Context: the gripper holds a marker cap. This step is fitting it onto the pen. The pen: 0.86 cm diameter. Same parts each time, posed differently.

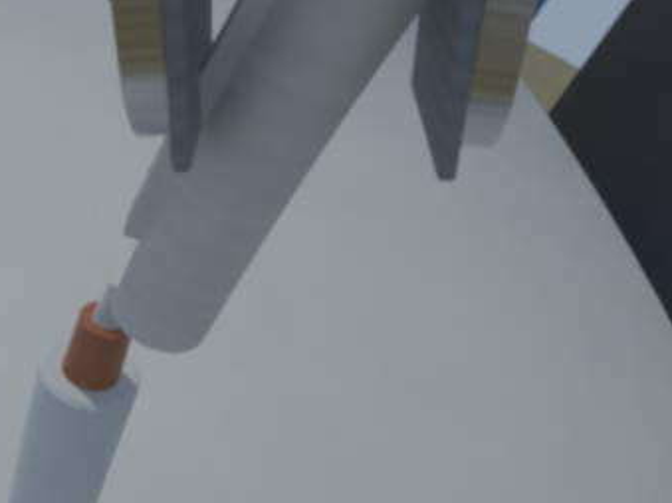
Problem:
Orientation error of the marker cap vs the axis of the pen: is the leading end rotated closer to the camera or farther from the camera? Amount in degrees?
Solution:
2 degrees farther

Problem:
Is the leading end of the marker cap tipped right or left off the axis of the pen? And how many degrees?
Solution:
5 degrees left

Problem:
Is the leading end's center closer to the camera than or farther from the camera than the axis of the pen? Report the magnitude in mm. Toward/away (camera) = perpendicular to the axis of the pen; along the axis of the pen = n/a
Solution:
8.2 mm closer
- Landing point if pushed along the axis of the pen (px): [152, 334]
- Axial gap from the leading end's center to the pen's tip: 2.7 mm

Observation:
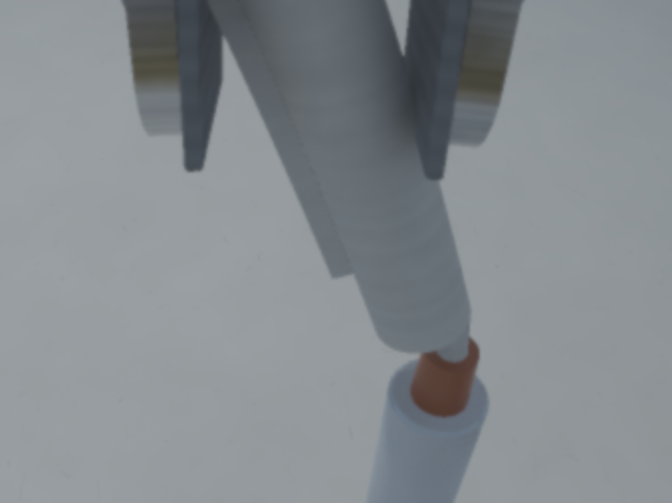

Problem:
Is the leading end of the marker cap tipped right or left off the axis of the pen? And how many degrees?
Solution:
20 degrees right

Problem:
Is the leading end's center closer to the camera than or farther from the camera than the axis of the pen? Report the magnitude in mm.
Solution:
3.9 mm closer
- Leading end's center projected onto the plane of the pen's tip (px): [420, 329]
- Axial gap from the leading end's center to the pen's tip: 2.1 mm

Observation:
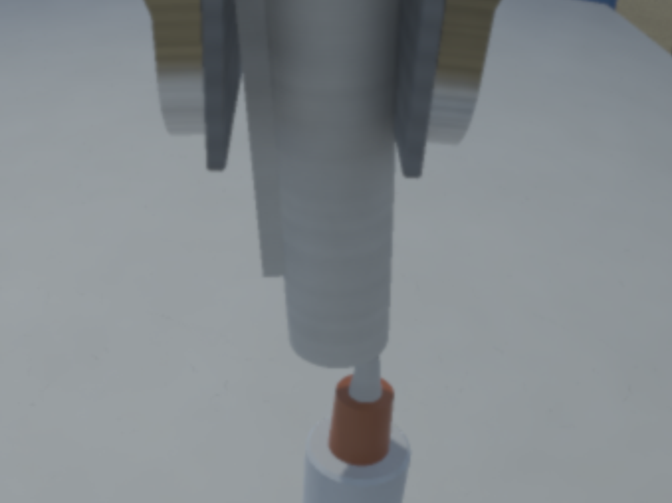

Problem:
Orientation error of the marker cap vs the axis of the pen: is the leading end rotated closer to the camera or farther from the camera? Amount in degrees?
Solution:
6 degrees farther

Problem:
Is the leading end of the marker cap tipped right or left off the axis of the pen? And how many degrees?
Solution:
4 degrees right

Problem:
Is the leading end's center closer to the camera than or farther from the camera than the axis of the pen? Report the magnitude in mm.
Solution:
1.5 mm closer
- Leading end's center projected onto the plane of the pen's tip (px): [336, 357]
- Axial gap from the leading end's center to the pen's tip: 3.3 mm

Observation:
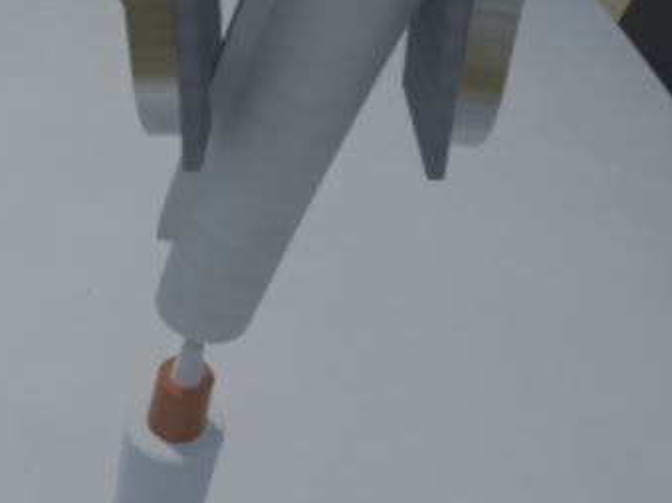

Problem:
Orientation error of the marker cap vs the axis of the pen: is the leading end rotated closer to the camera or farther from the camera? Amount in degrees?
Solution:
3 degrees farther

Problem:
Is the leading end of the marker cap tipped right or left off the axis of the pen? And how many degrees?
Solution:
6 degrees left

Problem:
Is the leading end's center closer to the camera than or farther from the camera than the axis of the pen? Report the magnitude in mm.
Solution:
0.2 mm closer
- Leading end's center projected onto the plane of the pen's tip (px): [194, 343]
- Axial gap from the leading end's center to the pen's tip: 6.5 mm

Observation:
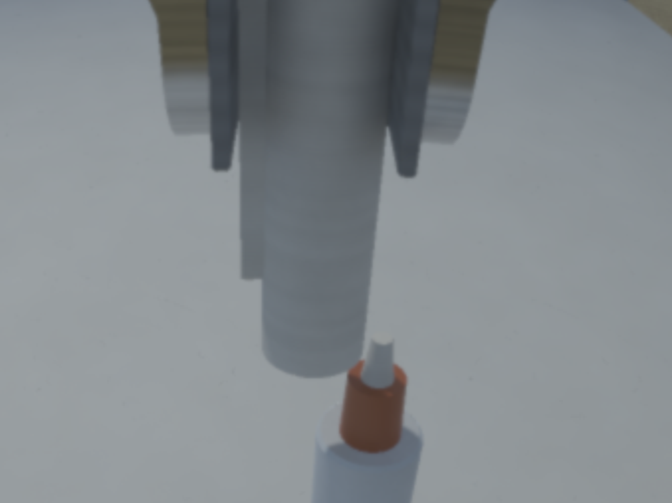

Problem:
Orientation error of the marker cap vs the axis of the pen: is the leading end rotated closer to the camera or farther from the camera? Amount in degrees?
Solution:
0 degrees

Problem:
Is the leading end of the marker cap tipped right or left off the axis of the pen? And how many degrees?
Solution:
0 degrees

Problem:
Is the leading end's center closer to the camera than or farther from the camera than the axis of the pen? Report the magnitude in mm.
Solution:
3.5 mm closer
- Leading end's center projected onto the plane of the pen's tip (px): [312, 348]
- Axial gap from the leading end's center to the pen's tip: 0.2 mm

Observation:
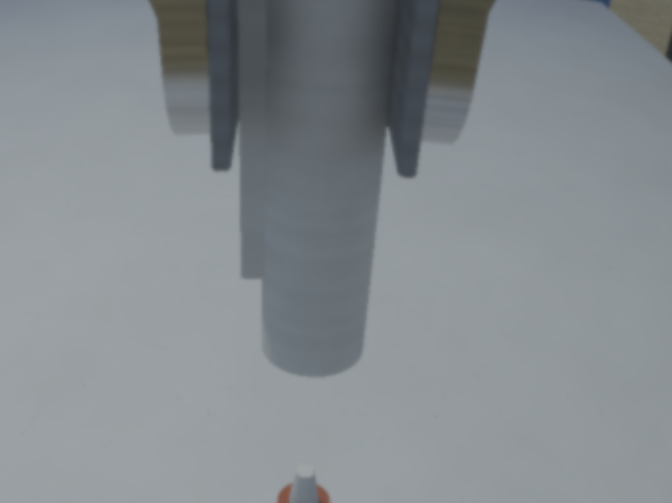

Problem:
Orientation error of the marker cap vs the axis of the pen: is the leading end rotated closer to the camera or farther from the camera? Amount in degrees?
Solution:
0 degrees

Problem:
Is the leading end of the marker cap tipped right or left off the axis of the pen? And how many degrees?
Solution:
0 degrees

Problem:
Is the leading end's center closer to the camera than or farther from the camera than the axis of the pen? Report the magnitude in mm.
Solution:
0.0 mm
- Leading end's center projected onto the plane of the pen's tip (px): [305, 470]
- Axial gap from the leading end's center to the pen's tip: 22.3 mm
